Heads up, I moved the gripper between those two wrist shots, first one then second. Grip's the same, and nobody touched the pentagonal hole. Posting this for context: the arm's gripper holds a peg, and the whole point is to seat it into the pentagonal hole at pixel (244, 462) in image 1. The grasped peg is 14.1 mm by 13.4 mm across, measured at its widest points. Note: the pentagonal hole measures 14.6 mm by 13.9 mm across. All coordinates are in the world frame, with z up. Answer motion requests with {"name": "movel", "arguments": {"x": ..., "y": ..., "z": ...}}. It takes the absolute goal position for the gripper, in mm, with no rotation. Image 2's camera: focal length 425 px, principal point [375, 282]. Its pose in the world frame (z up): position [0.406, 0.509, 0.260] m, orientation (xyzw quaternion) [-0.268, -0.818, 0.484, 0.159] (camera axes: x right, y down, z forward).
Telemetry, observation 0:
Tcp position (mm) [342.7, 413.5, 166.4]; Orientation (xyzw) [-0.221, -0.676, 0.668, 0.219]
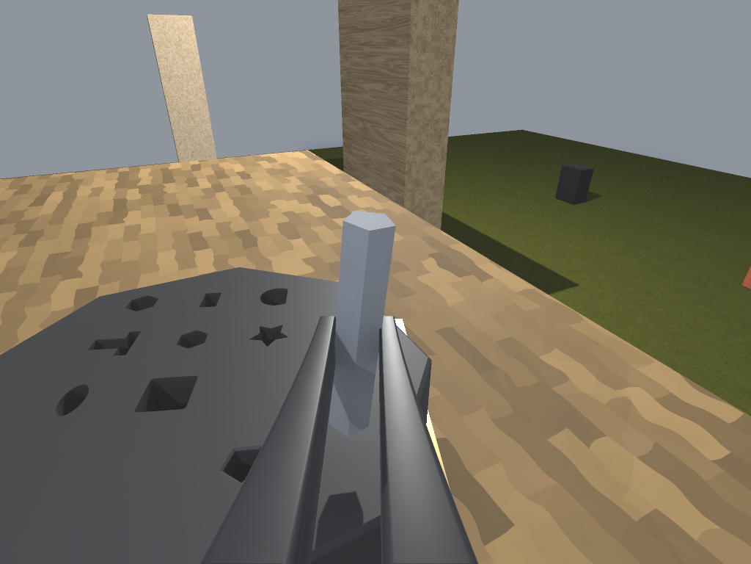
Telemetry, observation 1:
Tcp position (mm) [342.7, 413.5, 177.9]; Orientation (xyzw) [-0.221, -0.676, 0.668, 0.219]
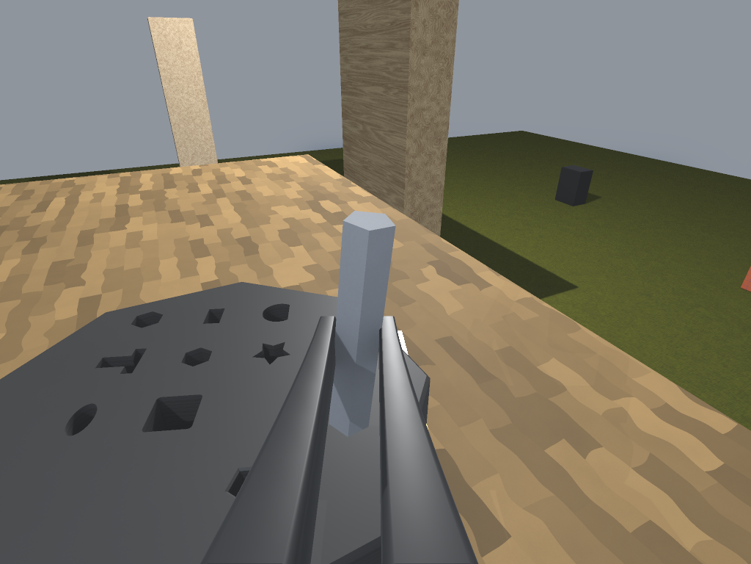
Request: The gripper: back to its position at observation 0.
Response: {"name": "movel", "arguments": {"x": 342.7, "y": 413.5, "z": 166.4}}
